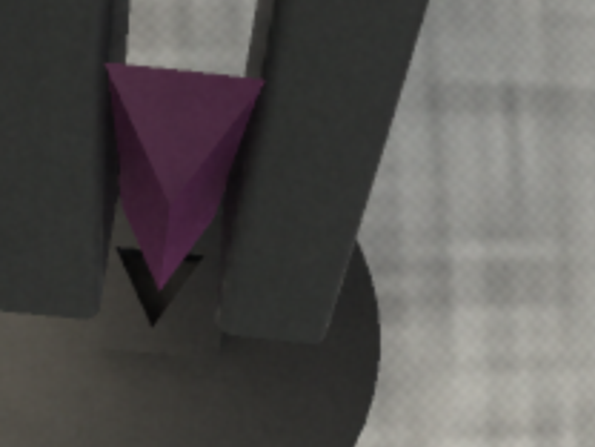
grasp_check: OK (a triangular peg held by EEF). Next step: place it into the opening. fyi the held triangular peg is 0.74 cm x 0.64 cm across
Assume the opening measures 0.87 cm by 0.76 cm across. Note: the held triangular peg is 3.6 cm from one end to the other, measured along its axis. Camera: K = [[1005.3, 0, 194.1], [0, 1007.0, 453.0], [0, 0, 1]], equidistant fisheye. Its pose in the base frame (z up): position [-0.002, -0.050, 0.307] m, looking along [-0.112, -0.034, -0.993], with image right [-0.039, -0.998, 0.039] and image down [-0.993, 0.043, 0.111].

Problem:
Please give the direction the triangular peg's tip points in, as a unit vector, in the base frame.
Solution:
[-0.06, 0.01, -1.00]
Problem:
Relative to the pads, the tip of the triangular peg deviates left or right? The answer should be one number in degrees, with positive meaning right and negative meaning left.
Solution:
0
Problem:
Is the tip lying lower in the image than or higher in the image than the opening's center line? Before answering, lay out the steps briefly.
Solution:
Tip at (165, 238), opening at (157, 276)
Gap along the axis ≈ 16.8 mm
Pushed straight in, it lands at (163, 256)
Its miss has a component of 20.5 px up in the image
Scale that way ≈ 10.26 px/mm
Offset = 20.5 / 10.26 = 2.0 mm
Answer: Higher
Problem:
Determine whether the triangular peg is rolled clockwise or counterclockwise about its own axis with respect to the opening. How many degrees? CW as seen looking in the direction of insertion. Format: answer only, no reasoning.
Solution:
0 degrees
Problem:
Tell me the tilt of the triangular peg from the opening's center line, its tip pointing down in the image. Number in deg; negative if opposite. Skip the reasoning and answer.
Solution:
3
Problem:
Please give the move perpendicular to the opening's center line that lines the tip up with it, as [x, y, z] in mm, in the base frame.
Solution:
[-2.0, 0.7, 0.0]
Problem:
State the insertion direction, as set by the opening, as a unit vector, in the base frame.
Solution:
[0.00, 0.00, -1.00]
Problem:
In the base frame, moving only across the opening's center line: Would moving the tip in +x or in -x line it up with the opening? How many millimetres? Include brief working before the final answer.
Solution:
Move right ≈ -0.6 mm, along [-0.04, -1.00, 0.00]
Move down in the image ≈ 2.0 mm, along [-1.00, 0.04, 0.00]
x: -0.6 × -0.04 + 2.0 × -1.0 = -2.0 mm
Answer: -x, 2.0 mm
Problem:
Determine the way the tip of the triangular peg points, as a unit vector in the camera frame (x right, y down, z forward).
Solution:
[-0.05, -0.05, 1.00]
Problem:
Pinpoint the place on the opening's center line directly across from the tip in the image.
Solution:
(157, 263)
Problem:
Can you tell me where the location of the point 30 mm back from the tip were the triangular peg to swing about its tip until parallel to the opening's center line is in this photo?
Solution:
(171, 178)
